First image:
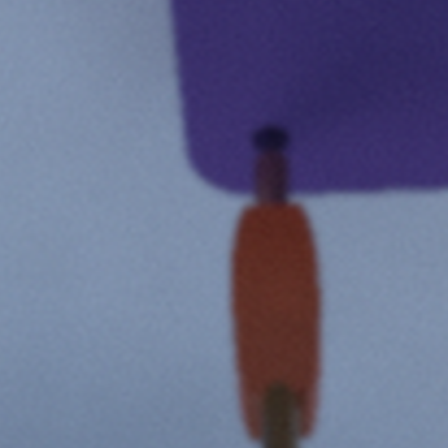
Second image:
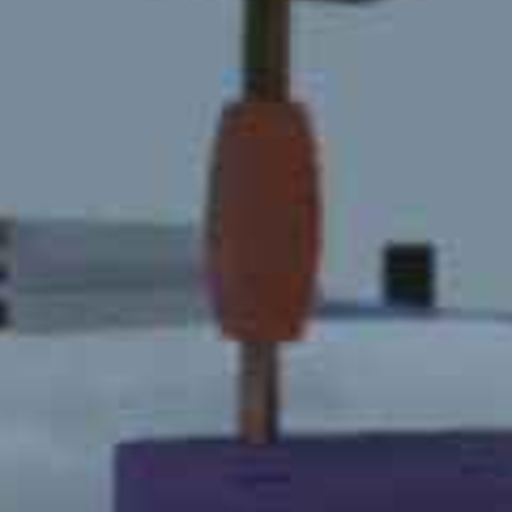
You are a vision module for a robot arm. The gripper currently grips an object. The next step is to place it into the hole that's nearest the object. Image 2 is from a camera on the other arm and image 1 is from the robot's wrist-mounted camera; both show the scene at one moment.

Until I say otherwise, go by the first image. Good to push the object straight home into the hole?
Yes. It's lined up and straight, so push it straight in.
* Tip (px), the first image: (271, 160)
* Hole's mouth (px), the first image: (270, 139)
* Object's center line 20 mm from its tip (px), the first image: (277, 334)
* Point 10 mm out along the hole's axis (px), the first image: (273, 217)
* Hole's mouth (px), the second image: (256, 478)
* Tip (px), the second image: (257, 443)
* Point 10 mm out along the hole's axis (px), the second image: (259, 358)
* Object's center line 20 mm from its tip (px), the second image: (262, 199)
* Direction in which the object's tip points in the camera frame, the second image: [-0.03, 1.00, 0.09]
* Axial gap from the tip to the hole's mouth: 3 mm
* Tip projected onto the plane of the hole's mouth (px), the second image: (256, 478)
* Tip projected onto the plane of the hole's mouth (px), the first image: (270, 138)
